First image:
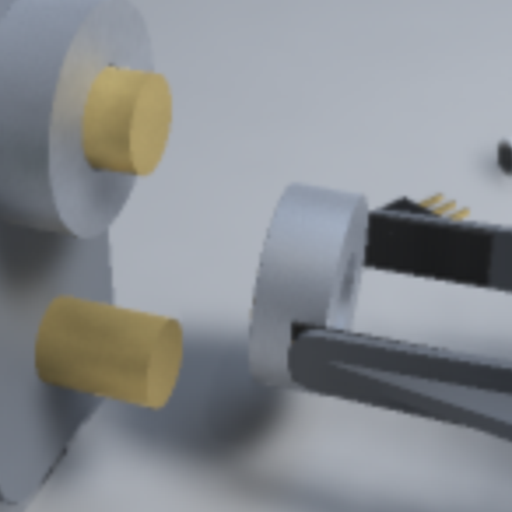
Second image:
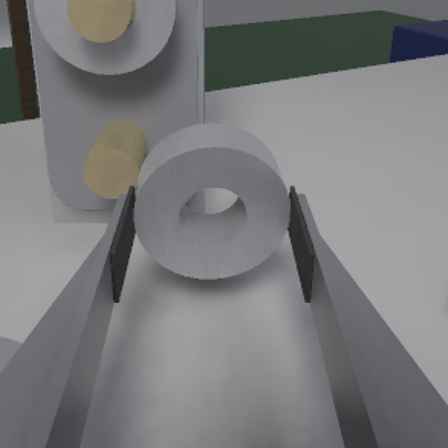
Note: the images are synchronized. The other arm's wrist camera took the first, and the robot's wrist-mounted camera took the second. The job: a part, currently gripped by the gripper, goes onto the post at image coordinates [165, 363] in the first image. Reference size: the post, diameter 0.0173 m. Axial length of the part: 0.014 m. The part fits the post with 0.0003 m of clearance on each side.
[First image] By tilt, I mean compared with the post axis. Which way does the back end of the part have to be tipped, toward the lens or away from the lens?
Toward the lens
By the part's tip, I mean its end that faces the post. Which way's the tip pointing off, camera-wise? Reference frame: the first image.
Toward the camera.
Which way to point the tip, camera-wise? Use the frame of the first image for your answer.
Away from the camera.
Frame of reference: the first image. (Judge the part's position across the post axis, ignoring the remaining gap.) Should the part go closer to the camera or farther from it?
Closer
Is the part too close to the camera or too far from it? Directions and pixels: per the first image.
Too far
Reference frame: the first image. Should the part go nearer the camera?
Yes
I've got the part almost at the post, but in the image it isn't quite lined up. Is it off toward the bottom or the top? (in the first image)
top
